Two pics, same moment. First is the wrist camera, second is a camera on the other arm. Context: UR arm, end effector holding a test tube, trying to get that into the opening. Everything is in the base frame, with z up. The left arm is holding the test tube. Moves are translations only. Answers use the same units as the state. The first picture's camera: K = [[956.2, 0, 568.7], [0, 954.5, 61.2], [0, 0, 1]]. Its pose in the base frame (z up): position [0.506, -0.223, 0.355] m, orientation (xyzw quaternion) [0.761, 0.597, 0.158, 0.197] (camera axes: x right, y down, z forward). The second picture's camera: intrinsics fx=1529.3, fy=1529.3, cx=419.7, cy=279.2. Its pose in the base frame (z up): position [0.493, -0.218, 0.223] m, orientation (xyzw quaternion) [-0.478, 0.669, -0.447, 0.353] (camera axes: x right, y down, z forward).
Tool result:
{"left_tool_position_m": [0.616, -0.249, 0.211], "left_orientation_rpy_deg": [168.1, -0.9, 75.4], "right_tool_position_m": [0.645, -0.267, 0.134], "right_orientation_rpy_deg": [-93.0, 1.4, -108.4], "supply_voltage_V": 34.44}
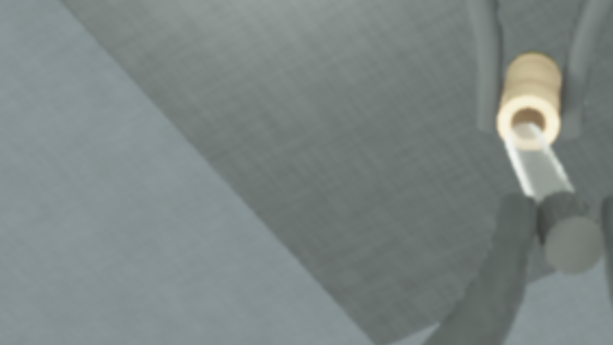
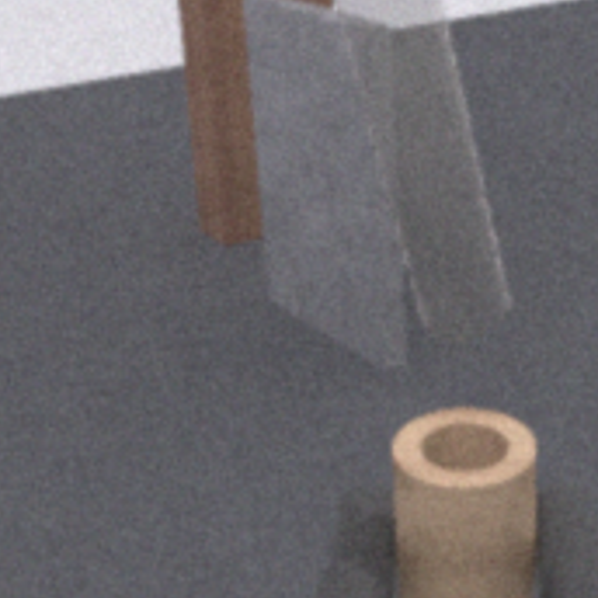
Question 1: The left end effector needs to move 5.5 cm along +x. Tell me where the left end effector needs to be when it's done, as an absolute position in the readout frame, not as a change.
[0.671, -0.249, 0.211]
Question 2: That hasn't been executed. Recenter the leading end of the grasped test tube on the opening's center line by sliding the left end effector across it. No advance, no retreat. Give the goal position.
[0.621, -0.250, 0.212]
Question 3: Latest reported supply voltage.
34.44 V
